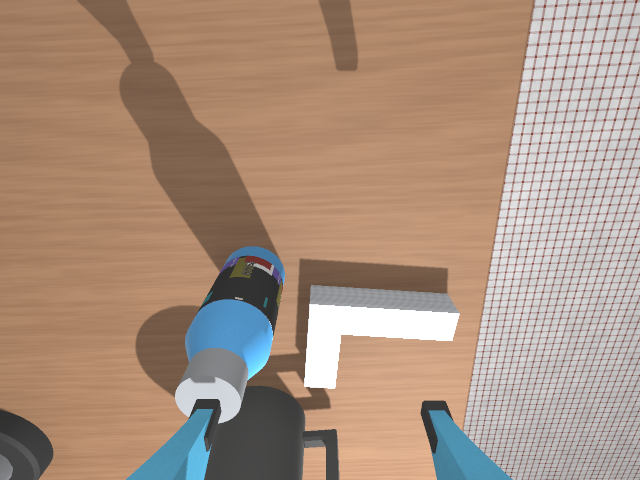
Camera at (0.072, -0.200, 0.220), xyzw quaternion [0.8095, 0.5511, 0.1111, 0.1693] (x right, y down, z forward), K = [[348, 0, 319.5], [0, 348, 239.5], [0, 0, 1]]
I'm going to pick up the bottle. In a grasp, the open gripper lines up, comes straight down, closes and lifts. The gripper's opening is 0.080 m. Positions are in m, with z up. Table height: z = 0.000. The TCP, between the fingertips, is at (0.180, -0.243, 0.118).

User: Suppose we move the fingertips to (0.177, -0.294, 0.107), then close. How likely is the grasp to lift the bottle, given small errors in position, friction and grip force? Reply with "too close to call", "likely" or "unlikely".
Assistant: too close to call

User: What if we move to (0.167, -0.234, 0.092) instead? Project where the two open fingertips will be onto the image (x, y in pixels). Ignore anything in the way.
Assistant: (241, 333) and (418, 334)

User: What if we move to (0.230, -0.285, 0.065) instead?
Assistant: (221, 405) and (351, 406)
